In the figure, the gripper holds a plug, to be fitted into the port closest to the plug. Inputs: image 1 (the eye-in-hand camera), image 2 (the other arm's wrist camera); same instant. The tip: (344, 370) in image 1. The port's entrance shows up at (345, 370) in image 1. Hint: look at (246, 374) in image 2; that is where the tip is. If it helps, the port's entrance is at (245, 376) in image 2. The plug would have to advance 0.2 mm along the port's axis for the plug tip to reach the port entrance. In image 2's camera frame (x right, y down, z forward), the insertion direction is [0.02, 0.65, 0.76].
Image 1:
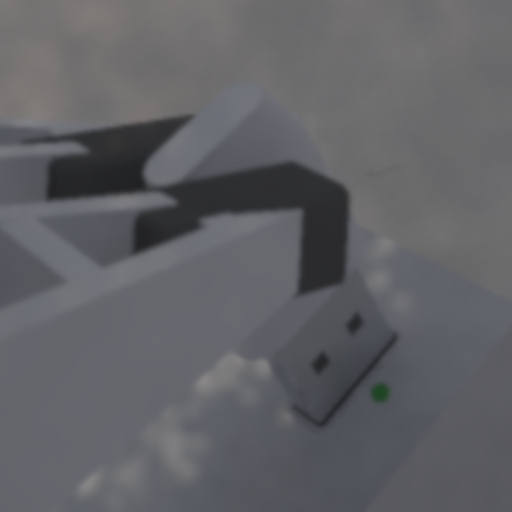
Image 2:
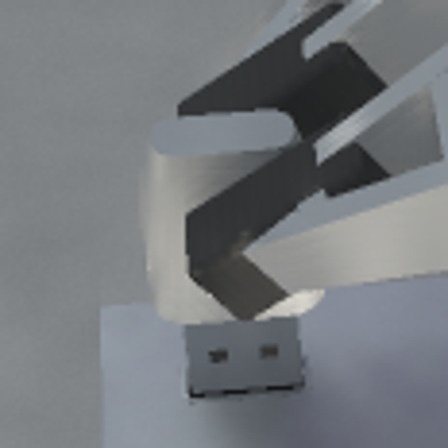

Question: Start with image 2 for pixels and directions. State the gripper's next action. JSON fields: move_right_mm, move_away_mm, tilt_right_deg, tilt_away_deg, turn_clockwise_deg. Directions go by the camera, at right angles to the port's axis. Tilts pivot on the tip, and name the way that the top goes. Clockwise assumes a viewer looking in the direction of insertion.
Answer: {"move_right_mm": -0.1, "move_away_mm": 0.0, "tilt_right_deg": 0, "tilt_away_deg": 0, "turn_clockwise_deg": 0}
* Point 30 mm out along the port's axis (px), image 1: (224, 165)
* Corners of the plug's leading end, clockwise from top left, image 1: (366, 319), (396, 336), (320, 425), (292, 404)
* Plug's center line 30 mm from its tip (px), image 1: (223, 163)
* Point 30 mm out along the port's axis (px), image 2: (225, 166)
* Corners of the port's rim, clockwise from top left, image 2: (186, 364), (301, 354), (305, 388), (188, 398)
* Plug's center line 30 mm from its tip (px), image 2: (225, 165)
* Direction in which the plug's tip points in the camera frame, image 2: [0.02, 0.65, 0.76]
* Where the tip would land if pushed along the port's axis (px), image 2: (246, 376)
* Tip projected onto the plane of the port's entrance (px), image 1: (345, 371)

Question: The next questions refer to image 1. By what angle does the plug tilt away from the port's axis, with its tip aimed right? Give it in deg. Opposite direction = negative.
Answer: 0
